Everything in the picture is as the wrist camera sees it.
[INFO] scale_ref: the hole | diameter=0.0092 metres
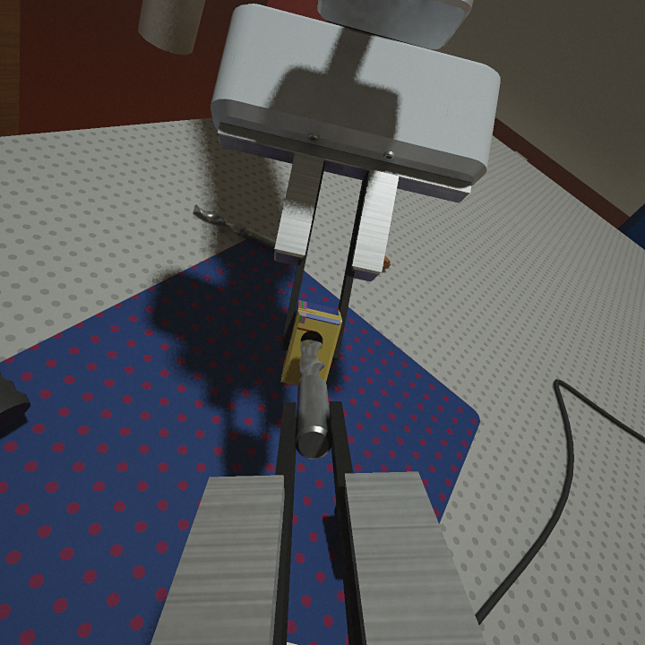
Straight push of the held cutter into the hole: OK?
Yes. It's lined up and straight, so slide it straight in.
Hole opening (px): [311, 341]
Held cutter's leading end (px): [311, 345]
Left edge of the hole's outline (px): [300, 341]
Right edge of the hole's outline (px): [323, 341]
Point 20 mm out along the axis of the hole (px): [312, 357]
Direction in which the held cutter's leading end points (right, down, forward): [-0.02, -0.27, 0.96]
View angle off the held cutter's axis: 18°
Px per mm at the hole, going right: 2.5
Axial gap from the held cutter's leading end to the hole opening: 4.7 mm
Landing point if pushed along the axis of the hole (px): [311, 341]
